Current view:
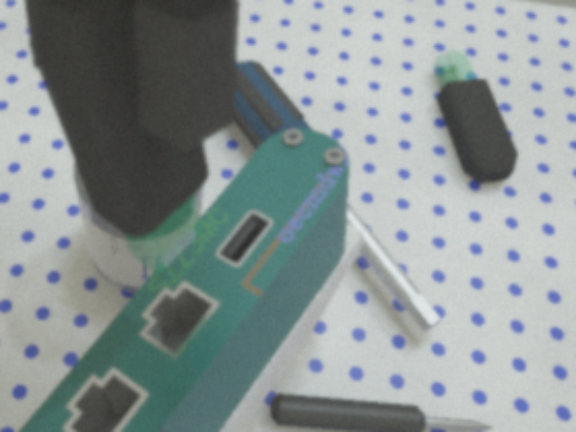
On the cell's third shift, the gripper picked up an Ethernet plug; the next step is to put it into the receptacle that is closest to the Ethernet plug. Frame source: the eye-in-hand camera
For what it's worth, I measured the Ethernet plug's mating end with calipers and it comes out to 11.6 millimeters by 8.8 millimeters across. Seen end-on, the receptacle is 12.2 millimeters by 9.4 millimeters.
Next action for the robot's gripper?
Tilt the Ethernet plug's tail end 5° toward the viewer, pivoting on its tip. Roll it 4° anticlockwise, as seen from its tail end. Shift the Ethernet plug 2.1 mm to the left and 3.9 mm toward the viewer. Then slide it straight in.
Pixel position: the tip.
(167, 244)
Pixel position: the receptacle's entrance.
(180, 318)
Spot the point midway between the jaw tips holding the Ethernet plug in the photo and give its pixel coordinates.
(127, 93)
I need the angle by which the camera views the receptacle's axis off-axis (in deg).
28°
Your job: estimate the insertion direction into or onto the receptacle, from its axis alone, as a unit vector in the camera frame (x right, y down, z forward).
[0.15, 0.61, 0.78]
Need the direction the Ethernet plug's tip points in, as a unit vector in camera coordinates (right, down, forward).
[0.16, 0.67, 0.72]
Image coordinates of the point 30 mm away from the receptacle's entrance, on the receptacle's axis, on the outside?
(152, 237)
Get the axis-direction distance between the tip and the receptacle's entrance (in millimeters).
20.4 mm
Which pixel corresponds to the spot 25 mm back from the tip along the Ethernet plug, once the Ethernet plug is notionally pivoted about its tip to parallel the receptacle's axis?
(140, 157)
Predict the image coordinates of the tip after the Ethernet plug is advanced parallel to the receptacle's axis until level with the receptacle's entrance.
(184, 298)
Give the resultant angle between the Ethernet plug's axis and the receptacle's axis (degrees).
5°
